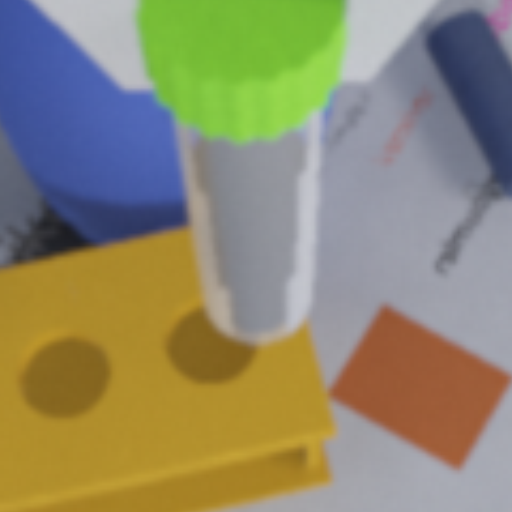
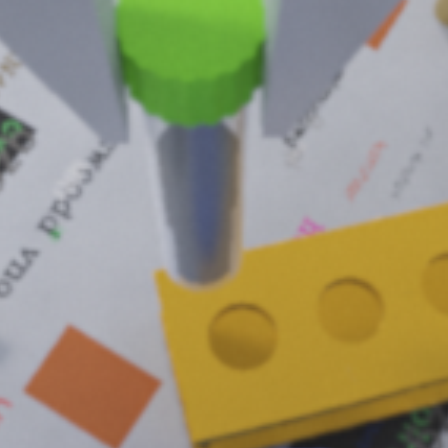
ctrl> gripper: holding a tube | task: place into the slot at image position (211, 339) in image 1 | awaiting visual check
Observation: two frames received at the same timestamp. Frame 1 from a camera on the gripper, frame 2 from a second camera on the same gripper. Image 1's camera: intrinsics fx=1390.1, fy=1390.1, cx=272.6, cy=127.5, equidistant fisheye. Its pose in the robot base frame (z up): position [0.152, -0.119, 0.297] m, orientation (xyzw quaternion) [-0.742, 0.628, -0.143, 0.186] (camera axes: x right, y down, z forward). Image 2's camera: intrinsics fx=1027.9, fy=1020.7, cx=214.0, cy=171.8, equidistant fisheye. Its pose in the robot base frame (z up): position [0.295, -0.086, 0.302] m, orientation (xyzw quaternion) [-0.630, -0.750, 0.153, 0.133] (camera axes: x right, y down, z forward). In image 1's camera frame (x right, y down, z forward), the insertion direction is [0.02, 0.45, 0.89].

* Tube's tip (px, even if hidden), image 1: [257, 293]
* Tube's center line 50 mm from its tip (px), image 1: [250, 166]
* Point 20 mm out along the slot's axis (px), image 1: [204, 303]
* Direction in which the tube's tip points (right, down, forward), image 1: [0.01, 0.43, 0.90]
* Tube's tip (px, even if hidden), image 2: [202, 256]
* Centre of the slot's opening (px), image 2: [243, 336]
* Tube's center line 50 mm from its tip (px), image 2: [197, 154]
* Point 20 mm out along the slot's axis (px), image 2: [246, 316]
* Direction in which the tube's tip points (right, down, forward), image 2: [0.01, 0.43, 0.90]
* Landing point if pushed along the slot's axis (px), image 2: [203, 310]
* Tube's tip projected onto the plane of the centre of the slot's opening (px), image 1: [265, 374]
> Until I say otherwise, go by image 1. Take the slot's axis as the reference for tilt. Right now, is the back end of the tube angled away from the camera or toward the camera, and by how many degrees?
Toward the camera, 2 degrees
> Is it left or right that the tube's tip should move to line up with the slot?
Left
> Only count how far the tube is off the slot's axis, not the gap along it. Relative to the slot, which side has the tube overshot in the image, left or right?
Right
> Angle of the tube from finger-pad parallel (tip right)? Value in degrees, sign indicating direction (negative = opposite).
0
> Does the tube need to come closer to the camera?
No.
